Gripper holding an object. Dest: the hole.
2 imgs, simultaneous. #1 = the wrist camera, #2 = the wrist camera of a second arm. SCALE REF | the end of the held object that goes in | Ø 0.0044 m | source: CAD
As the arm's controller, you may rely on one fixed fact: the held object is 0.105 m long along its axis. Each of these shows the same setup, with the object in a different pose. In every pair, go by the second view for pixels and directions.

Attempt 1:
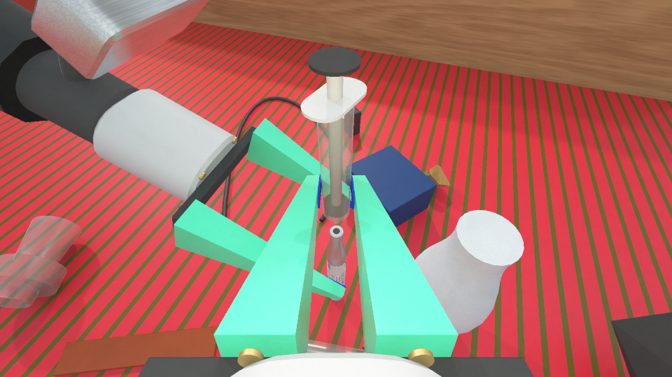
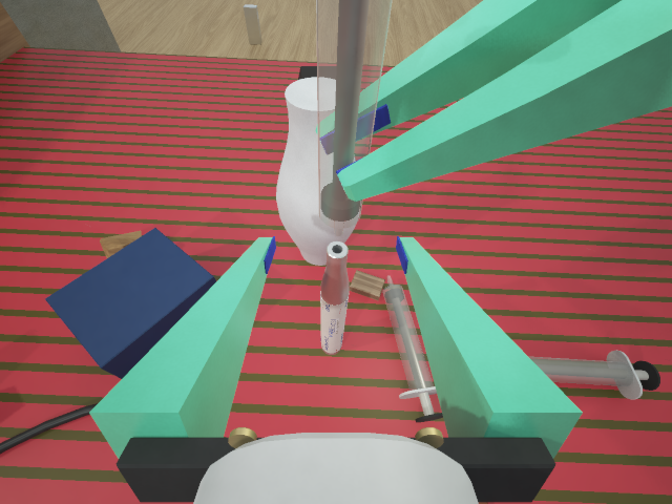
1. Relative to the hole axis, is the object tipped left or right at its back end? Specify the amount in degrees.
0 degrees
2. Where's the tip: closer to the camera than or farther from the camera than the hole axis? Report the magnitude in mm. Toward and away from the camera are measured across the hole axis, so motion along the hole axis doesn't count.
0.1 mm closer
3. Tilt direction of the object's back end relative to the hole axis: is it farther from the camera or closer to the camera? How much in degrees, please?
0 degrees
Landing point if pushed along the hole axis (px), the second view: [337, 249]

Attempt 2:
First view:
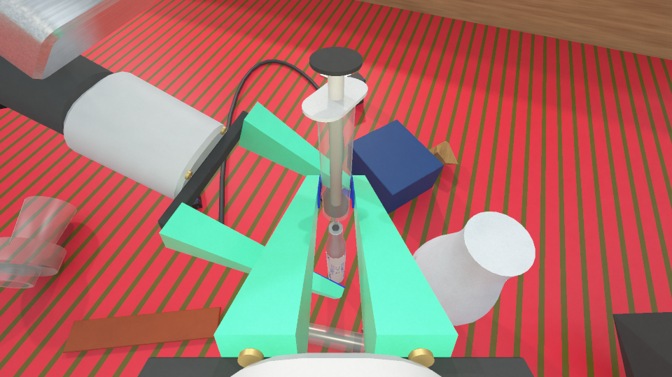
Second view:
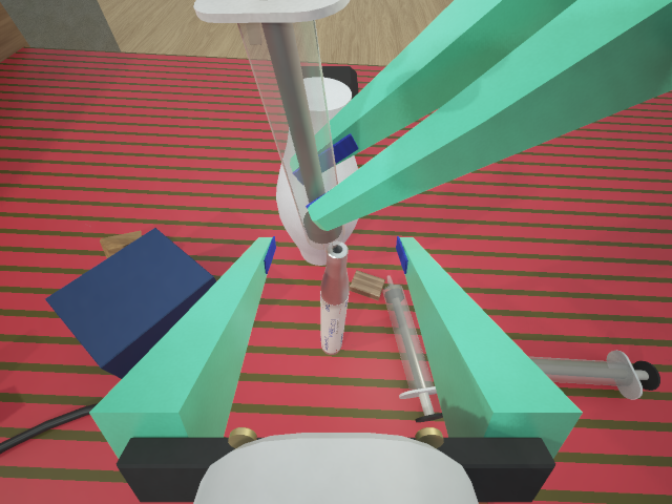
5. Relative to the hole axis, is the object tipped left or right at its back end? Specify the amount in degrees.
8 degrees left
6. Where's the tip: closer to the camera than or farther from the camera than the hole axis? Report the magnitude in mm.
1.2 mm closer
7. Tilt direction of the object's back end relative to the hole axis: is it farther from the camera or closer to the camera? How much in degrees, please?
3 degrees closer
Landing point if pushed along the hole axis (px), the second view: [329, 250]

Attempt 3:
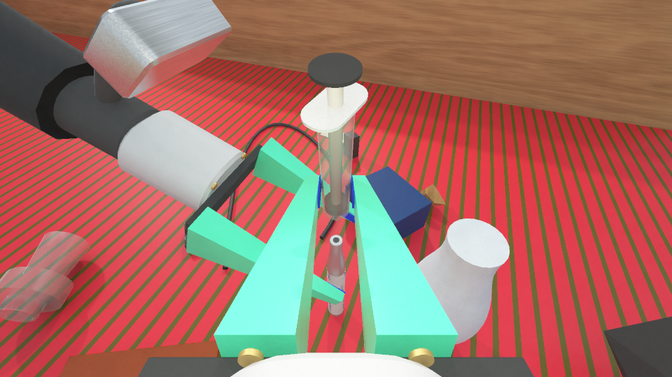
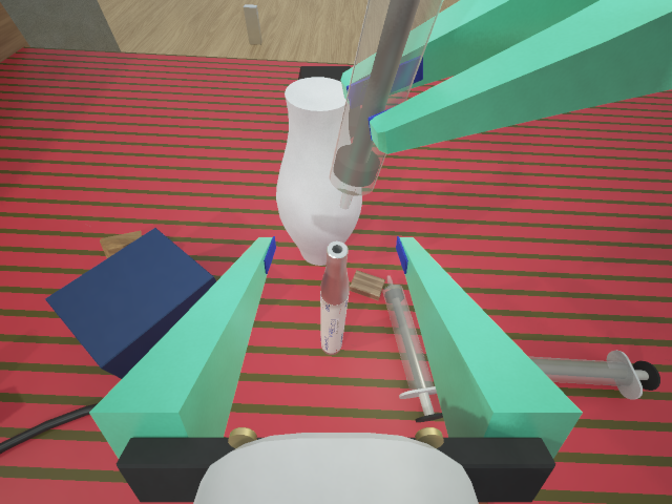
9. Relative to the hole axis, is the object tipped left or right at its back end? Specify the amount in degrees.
9 degrees right
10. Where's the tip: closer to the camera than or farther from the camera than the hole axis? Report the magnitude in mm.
0.7 mm farther
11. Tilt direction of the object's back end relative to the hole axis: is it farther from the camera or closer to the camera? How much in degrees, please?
3 degrees farther
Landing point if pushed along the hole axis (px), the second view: [341, 248]

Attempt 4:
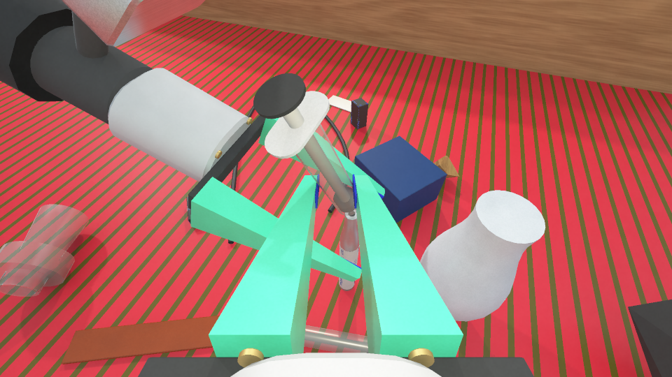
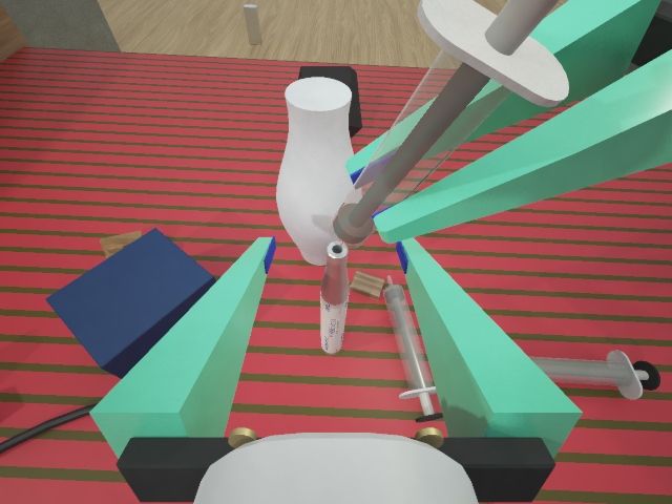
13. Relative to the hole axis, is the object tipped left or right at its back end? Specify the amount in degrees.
17 degrees right
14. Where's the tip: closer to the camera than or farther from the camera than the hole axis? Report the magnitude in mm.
1.1 mm farther
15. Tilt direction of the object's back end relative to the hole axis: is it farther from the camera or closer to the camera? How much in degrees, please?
12 degrees closer
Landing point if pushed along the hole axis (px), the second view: [337, 247]

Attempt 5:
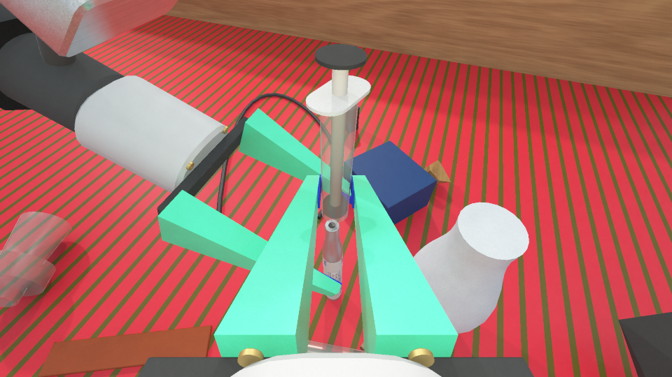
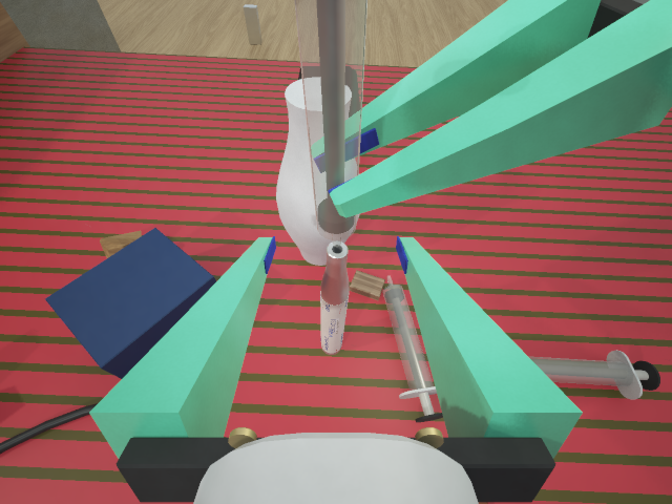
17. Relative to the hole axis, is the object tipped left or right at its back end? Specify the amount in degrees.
3 degrees left
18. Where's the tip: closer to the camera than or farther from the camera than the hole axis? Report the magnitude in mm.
1.5 mm farther
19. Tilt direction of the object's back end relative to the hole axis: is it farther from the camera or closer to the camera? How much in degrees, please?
0 degrees
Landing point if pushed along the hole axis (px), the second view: [336, 246]

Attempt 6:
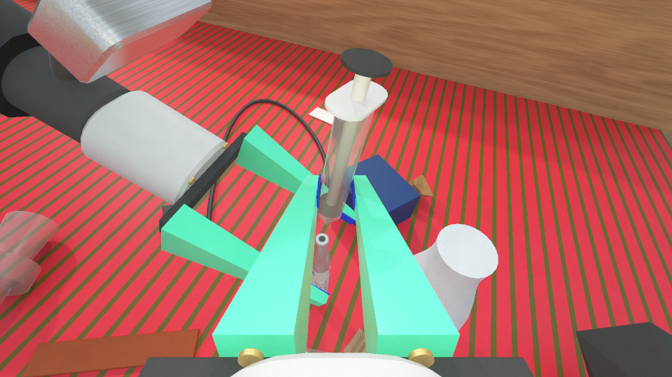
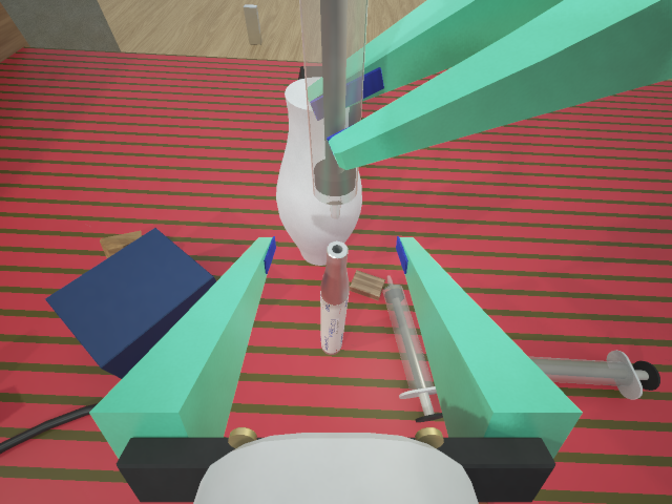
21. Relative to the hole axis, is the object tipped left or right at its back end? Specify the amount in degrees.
2 degrees left
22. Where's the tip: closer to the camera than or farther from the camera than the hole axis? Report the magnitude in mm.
1.5 mm farther
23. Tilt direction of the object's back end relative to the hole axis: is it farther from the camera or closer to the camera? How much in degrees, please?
5 degrees farther
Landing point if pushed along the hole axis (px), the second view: [333, 246]
